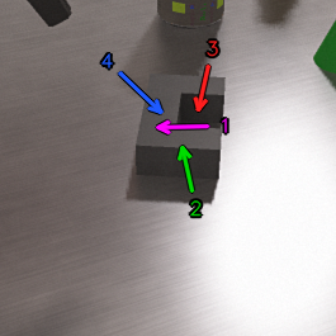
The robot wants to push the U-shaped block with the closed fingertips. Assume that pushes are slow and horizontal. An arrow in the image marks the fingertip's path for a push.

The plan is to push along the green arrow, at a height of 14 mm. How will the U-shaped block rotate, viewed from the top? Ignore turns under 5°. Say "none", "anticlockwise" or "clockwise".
none
